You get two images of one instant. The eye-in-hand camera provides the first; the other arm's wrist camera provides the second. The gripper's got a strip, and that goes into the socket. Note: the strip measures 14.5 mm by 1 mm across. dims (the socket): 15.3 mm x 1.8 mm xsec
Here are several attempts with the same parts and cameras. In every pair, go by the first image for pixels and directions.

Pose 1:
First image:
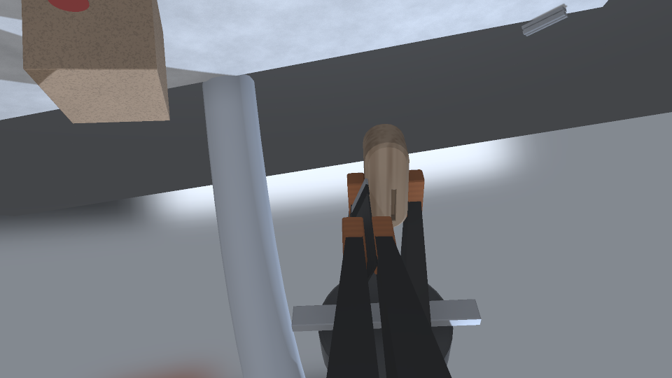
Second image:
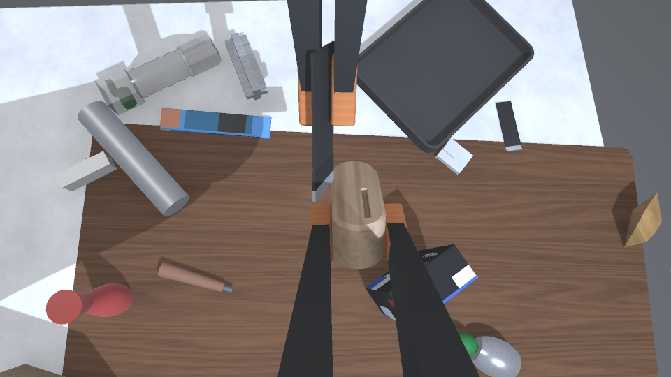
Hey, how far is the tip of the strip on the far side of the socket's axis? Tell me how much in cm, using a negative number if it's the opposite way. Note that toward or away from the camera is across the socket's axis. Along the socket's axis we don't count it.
-0.8

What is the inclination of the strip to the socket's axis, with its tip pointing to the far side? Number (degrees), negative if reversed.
0

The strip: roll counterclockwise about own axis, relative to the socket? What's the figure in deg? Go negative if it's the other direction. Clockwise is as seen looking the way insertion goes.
-24

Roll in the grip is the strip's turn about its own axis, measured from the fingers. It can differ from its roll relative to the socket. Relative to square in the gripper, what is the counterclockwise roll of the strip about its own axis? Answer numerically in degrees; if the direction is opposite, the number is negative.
-21

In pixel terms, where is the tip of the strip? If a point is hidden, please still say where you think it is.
[359, 193]

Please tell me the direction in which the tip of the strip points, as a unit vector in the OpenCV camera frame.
[-0.01, -0.57, 0.82]

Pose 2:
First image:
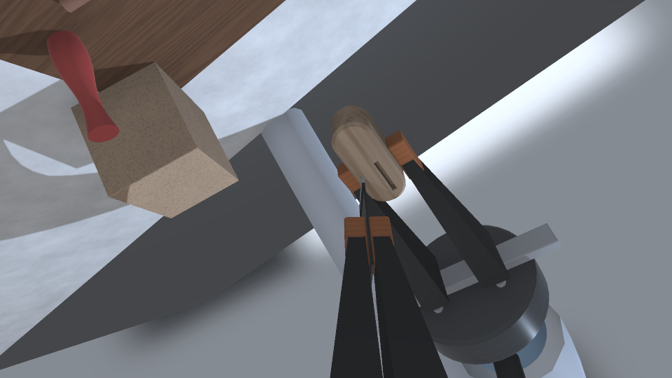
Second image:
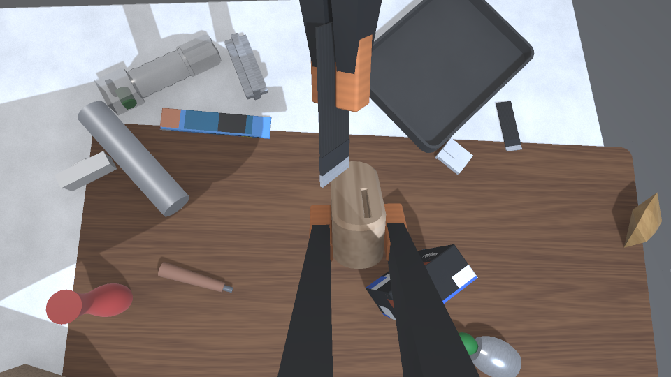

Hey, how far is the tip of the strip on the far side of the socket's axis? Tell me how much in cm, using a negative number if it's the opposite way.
0.1

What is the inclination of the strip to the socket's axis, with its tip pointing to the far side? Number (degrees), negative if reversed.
-1

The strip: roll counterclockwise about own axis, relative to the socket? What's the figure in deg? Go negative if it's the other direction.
-36

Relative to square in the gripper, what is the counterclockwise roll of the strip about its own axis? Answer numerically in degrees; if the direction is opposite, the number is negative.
-3

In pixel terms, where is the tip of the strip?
[361, 192]

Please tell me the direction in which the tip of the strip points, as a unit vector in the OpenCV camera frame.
[-0.01, -0.59, 0.81]

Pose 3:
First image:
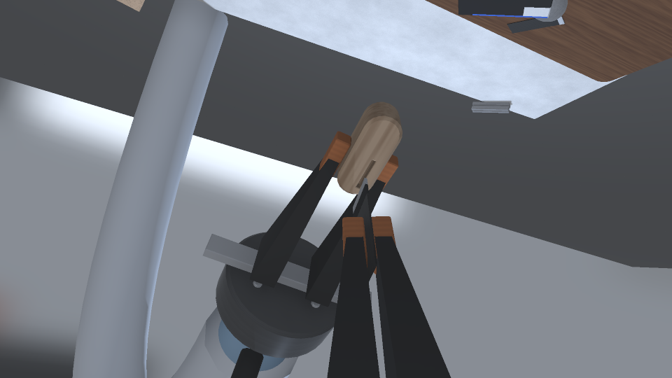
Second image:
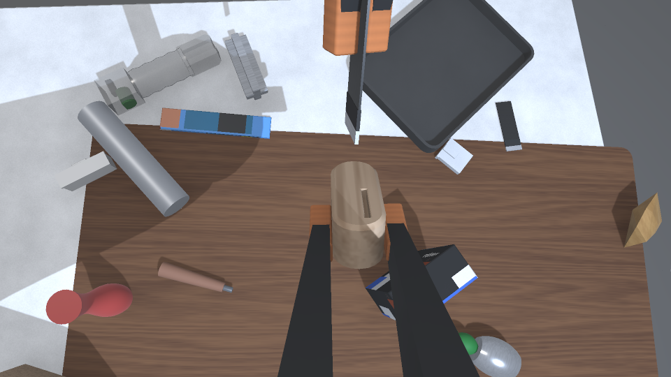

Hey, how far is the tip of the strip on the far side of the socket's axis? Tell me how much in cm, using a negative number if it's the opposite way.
-0.5

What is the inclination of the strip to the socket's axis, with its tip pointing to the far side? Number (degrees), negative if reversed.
-1

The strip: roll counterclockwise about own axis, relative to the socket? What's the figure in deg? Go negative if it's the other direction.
9

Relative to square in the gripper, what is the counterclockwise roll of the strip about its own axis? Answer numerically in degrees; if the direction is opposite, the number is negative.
-18

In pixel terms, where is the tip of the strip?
[359, 193]

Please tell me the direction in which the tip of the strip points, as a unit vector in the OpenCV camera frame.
[-0.01, -0.57, 0.82]

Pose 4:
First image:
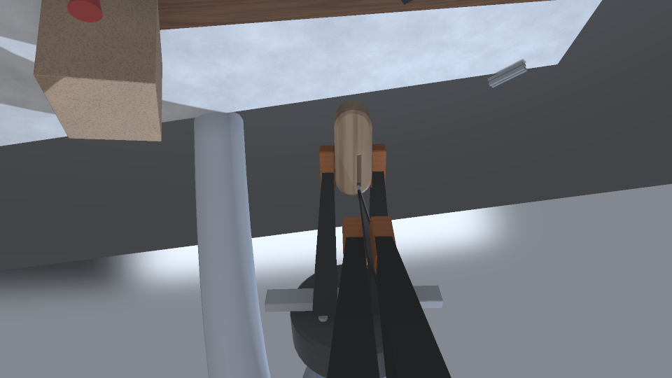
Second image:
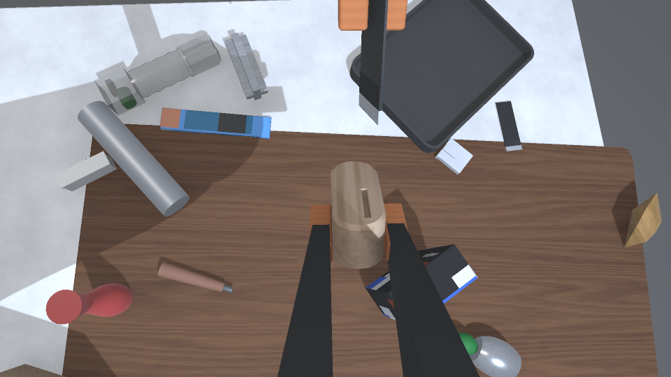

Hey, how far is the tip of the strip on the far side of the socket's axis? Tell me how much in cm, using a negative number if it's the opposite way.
0.0

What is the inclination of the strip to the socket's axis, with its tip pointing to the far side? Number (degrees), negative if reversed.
0

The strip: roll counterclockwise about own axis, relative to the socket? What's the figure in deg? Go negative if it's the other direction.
16

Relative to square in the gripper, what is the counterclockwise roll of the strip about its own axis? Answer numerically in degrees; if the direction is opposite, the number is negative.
16

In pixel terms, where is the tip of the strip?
[363, 201]

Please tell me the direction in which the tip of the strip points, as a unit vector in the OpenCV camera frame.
[-0.01, -0.45, 0.90]

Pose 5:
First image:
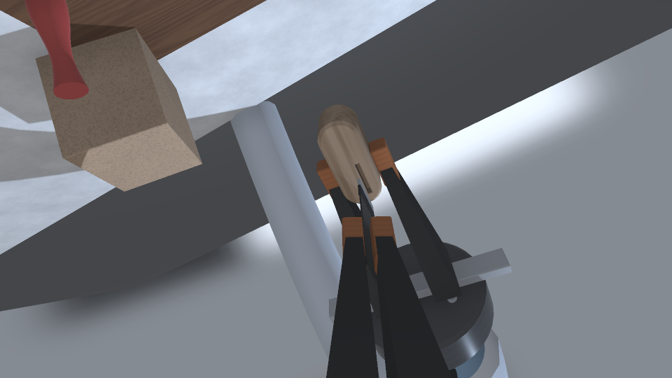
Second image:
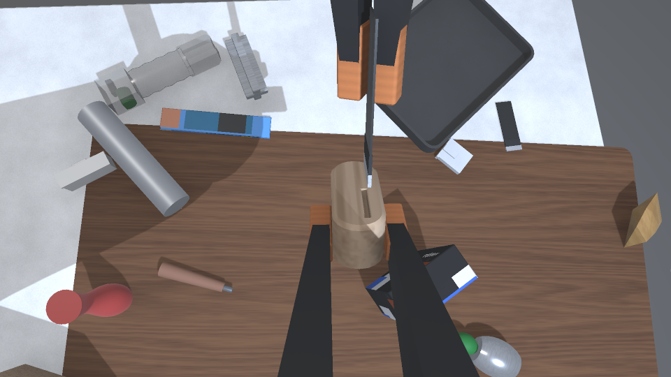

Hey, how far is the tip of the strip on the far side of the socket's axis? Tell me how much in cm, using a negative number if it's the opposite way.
0.0

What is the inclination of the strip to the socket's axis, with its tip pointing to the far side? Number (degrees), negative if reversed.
0

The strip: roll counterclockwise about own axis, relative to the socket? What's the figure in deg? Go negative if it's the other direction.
0

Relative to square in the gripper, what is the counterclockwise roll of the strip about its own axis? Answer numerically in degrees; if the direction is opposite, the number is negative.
22

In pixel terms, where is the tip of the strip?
[365, 193]

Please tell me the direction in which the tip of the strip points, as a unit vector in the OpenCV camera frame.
[-0.01, -0.57, 0.82]

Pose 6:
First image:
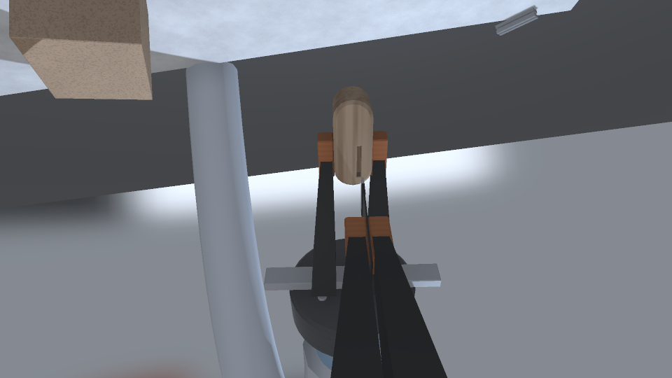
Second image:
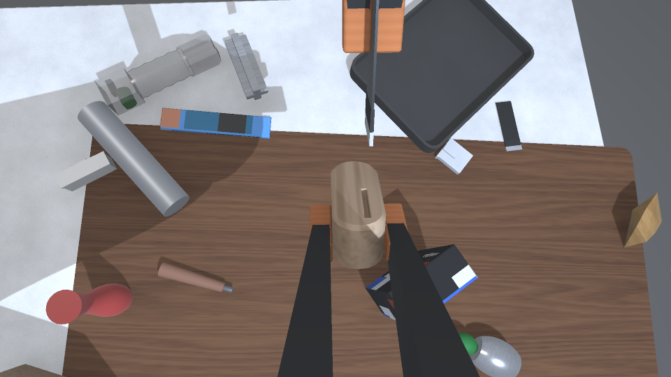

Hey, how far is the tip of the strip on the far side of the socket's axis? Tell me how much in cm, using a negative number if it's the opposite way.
0.0

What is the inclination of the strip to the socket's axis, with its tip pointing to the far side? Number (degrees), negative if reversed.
0

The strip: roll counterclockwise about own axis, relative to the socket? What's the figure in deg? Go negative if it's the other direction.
0

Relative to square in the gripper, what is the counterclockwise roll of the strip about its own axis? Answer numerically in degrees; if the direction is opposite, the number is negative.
0

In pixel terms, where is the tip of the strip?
[362, 193]

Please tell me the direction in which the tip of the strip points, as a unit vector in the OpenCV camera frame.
[-0.01, -0.57, 0.82]
